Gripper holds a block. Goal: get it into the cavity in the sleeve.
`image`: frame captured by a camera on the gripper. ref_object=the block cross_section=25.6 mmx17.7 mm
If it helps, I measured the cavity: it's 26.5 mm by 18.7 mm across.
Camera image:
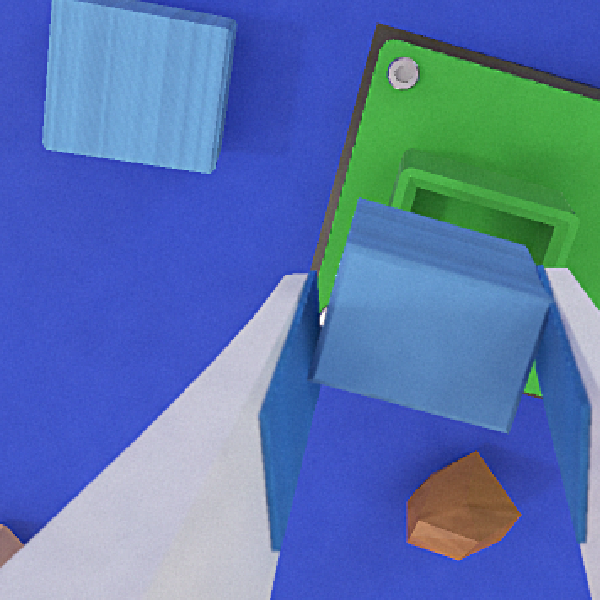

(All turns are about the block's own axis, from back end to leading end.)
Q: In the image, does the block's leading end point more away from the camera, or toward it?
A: Away
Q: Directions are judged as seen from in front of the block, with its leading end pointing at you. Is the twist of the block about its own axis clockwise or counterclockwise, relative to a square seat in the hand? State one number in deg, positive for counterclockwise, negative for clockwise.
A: 18
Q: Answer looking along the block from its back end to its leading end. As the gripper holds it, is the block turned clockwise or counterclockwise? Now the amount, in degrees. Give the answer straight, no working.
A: Clockwise, 18 deg
